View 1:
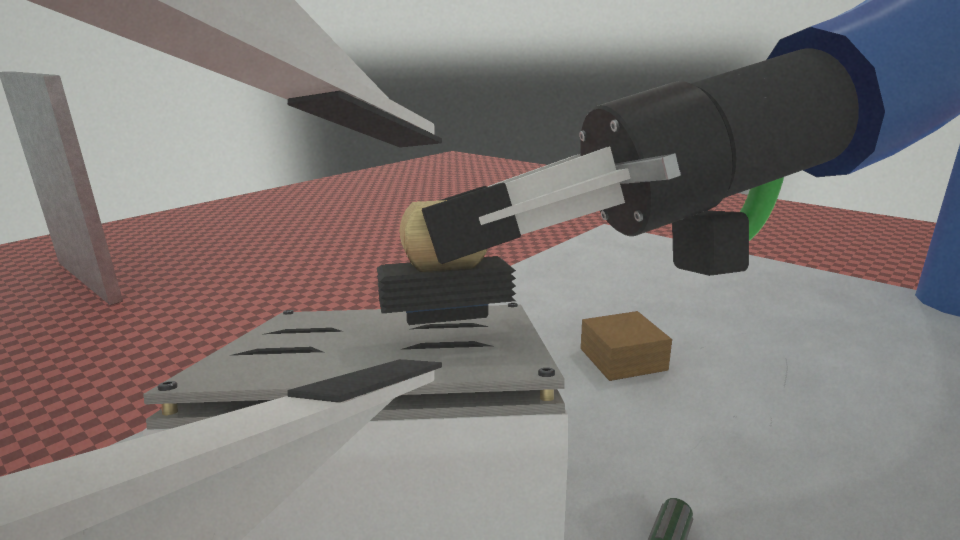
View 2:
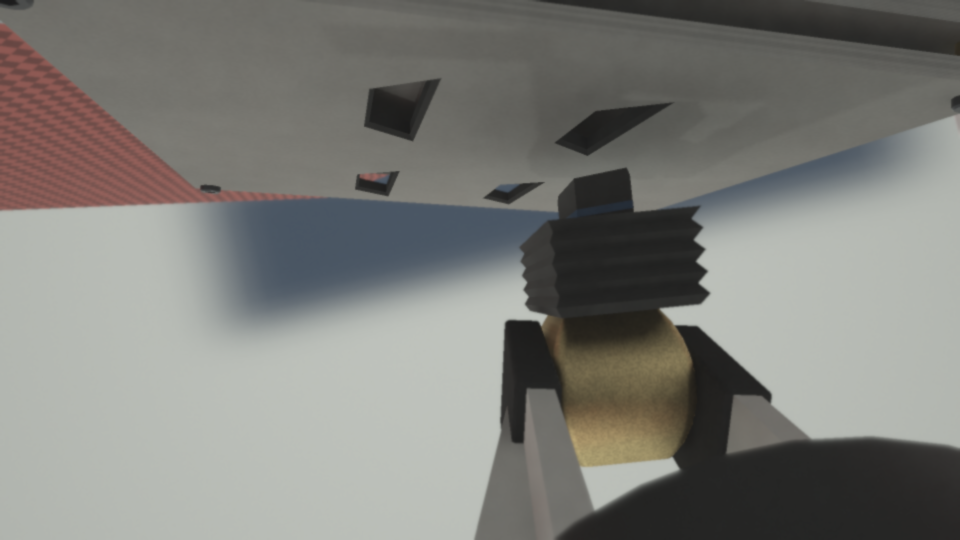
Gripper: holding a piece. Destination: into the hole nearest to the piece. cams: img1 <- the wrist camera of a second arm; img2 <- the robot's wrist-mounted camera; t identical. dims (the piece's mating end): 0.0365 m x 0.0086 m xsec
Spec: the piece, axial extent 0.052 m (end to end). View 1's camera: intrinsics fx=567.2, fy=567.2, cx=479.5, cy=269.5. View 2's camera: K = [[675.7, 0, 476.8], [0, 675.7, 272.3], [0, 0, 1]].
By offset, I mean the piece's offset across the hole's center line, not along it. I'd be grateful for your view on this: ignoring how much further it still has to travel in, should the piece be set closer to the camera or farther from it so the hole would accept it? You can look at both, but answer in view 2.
farther

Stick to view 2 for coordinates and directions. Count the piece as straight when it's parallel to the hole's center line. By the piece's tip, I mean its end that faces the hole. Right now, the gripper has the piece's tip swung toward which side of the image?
Left

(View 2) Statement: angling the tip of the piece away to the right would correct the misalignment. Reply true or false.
true

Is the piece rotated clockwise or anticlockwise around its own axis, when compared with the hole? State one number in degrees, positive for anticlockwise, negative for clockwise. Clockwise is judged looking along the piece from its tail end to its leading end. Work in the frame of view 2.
11

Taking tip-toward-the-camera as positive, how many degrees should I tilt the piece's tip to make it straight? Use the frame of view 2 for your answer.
-3 degrees

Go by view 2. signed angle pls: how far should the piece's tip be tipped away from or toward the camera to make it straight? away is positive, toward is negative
+3°

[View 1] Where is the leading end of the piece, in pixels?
[446, 318]

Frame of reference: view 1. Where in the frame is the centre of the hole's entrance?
[447, 344]

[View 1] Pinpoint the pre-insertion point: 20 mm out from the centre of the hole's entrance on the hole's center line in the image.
[445, 300]

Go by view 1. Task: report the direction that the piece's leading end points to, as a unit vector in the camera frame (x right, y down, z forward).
[0.02, 0.97, 0.24]

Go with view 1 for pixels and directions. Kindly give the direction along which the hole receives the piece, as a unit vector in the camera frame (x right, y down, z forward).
[0.03, 0.99, 0.11]

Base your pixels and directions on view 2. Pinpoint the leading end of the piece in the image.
[585, 185]

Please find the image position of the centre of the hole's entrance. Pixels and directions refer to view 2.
[599, 130]

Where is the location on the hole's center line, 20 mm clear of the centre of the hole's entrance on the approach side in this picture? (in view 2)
[596, 229]

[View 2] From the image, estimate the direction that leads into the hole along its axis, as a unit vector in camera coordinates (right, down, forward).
[0.03, -1.00, 0.06]

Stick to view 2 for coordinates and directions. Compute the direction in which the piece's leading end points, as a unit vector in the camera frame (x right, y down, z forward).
[-0.10, -0.99, 0.03]

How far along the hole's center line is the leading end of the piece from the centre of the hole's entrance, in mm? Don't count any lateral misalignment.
11.4 mm

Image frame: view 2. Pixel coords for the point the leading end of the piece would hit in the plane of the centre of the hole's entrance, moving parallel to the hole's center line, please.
[587, 129]

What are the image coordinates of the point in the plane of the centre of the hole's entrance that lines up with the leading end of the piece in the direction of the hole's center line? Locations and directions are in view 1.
[447, 343]
